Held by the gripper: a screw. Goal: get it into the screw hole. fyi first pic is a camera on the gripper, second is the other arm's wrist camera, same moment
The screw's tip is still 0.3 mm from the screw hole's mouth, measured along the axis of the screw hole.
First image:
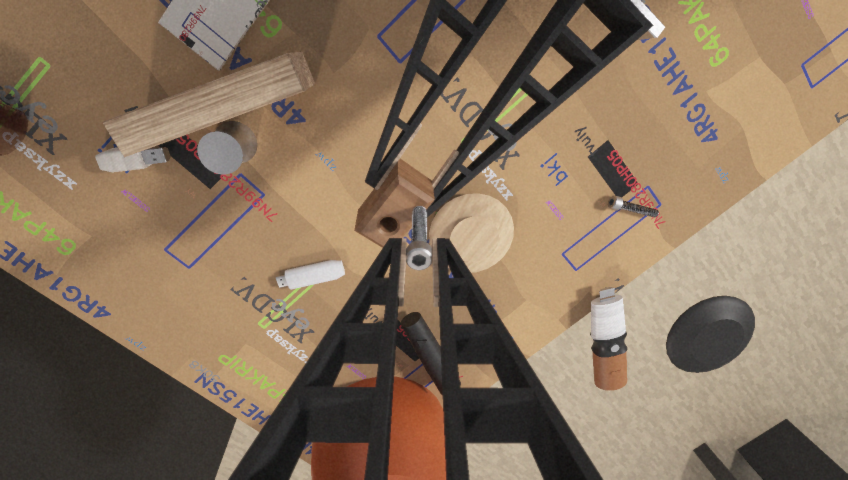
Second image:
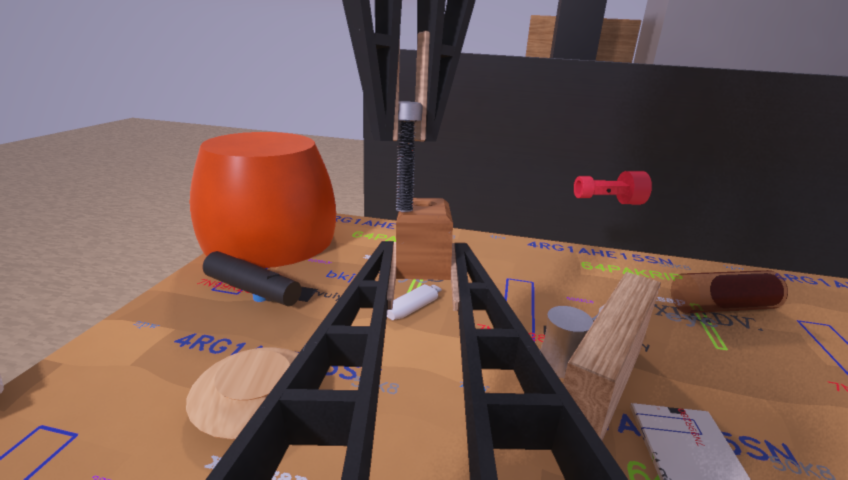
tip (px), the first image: [419, 211]
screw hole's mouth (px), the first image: [388, 226]
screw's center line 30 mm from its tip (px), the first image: [419, 251]
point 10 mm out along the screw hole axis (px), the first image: [387, 238]
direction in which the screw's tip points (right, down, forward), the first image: [0.00, -0.53, 0.85]
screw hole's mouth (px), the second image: [423, 203]
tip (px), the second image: [404, 210]
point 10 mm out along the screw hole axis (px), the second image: [424, 176]
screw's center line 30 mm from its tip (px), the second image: [407, 119]
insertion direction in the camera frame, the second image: [-0.02, 0.96, 0.29]
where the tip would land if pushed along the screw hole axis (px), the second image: [404, 211]
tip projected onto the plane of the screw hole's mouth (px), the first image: [419, 211]

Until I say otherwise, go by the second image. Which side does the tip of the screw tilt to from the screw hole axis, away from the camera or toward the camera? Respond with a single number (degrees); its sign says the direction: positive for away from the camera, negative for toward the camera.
-2

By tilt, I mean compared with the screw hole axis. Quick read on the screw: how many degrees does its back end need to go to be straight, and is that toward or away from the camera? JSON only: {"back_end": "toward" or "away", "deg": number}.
{"back_end": "toward", "deg": 2}

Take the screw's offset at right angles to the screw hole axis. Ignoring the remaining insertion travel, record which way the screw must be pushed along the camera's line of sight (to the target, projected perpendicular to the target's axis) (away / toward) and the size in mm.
Away, 13 mm

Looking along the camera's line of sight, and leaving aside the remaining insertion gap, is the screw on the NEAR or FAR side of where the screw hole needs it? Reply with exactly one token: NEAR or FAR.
NEAR

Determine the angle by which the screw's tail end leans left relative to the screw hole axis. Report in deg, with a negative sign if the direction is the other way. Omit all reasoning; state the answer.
-1
